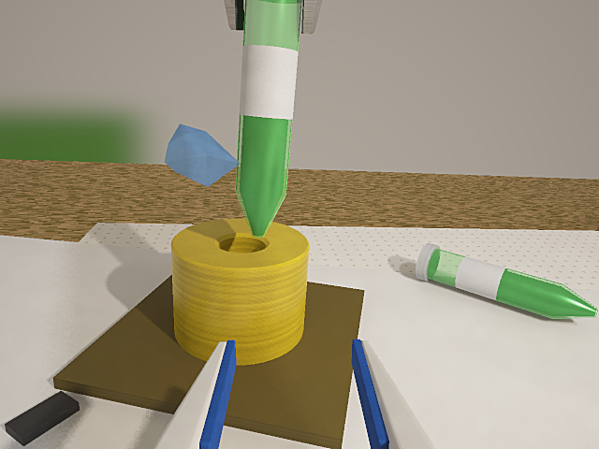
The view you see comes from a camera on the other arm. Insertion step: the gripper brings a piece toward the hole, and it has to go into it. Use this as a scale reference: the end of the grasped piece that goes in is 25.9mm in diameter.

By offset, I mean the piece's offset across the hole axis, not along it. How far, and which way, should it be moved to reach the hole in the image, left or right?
8.4 mm left

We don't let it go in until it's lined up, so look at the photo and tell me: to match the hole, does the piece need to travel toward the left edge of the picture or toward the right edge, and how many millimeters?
Toward the left edge, 8.4 mm

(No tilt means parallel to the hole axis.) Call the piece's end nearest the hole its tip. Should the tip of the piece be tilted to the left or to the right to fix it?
The tip should be tilted to the right.

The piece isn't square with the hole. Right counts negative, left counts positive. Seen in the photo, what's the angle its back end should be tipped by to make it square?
2°

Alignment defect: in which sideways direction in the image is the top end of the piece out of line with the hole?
Right

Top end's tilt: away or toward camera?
away

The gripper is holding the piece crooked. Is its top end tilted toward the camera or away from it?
away

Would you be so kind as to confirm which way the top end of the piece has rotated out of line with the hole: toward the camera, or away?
Away

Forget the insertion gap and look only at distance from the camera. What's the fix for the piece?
Move it away from the camera.

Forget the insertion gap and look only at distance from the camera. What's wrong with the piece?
Too close to the camera.
